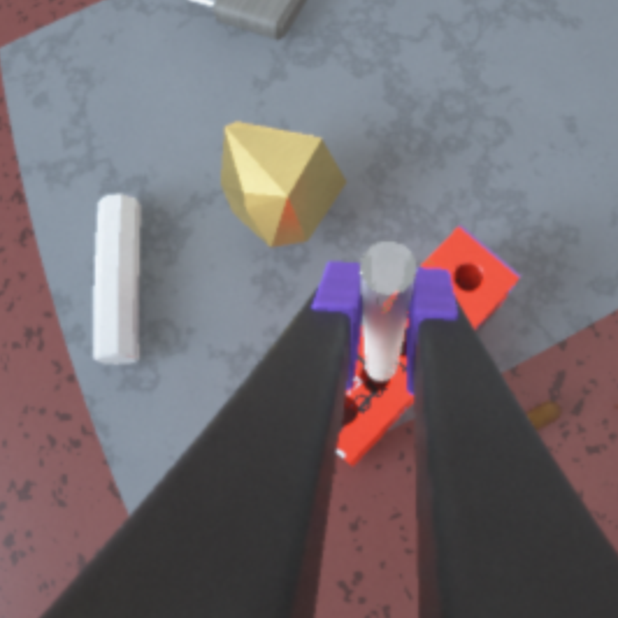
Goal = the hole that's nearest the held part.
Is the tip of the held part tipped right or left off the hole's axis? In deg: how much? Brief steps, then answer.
Tip at [381, 365]
50 mm back along its center line: [384, 326]
If it were straight, that would be at [384, 326]
The difference has a component of 0.0 px left
At about 4.51 px/mm, that's 0.0 / 4.51 = 0.0 mm
Its back end leans asin(0.0 / 50) = 0° that way
So: 0°
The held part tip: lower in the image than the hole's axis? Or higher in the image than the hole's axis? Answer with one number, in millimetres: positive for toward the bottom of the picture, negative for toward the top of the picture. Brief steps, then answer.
Tip at [381, 365], hole at [375, 375]
Gap along the axis ≈ 38.4 mm
Pushed straight in, it lands at [380, 384]
Its miss has a component of 8.8 px toward the bottom of the picture
Scale that way ≈ 2.82 px/mm
Offset = 8.8 / 2.82 = 3.1 mm
So: +3.1
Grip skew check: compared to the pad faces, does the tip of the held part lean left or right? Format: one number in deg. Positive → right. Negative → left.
0
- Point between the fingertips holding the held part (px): [386, 302]
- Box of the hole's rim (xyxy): [360, 360, 391, 390]
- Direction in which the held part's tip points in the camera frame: [-0.07, 0.39, 0.92]
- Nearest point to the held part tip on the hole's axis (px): [376, 355]
